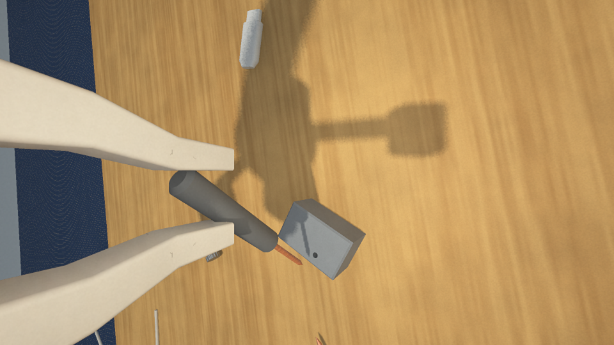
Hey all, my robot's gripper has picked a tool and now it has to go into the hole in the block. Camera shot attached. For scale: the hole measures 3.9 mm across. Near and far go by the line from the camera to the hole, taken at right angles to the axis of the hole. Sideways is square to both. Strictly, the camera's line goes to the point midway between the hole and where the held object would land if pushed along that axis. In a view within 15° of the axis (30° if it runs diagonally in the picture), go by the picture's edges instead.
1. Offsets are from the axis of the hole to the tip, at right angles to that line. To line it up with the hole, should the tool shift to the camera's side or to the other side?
the camera's side

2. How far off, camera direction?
3.8 mm too far from the camera.

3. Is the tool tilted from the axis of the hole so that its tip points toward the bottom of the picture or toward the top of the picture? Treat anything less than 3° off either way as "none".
Down

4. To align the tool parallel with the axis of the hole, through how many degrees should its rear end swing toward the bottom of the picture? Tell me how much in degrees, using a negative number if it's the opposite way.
28

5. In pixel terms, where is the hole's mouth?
x=315, y=255

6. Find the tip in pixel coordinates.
x=302, y=264

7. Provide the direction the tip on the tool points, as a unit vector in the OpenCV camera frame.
[0.42, 0.56, 0.72]

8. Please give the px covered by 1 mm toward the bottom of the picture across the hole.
1.5

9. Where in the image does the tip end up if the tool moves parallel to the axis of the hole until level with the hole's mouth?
x=311, y=258

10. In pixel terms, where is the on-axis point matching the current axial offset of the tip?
x=305, y=260

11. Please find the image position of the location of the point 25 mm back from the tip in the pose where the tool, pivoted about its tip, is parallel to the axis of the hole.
x=280, y=278
